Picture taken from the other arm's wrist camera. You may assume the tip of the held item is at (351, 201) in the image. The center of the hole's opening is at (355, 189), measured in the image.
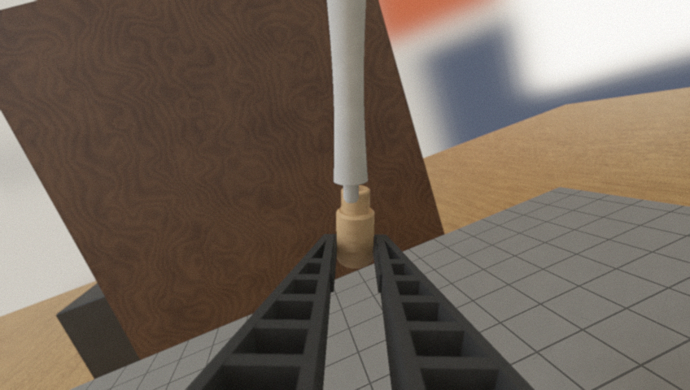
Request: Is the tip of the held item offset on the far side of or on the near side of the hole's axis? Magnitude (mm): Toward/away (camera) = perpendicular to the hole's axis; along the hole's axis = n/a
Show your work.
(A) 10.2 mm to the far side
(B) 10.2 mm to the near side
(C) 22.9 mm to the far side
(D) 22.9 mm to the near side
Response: Tip at (351, 201), hole at (355, 189)
Gap along the axis ≈ 0.2 mm
Pushed straight in, it lands at (351, 201)
Its miss has a component of 12.8 px to the near side
Scale that way ≈ 1.25 px/mm
Offset = 12.8 / 1.25 = 10.2 mm
Answer: B
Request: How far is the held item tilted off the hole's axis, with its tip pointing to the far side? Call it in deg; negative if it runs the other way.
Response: -1
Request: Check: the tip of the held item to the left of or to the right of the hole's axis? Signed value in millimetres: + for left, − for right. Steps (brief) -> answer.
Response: Tip at (351, 201), hole at (355, 189)
Gap along the axis ≈ 0.2 mm
Pushed straight in, it lands at (351, 201)
Its miss has a component of 4.3 px left
Scale that way ≈ 3.59 px/mm
Offset = 4.3 / 3.59 = 1.2 mm
Answer: 1.2
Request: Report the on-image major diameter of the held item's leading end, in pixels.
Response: 12
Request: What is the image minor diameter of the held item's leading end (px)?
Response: 4
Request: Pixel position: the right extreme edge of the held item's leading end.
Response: (357, 201)
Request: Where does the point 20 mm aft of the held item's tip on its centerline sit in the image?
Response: (349, 123)
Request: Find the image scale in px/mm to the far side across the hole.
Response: 1.1
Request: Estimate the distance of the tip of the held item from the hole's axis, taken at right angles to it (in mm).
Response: 10.3
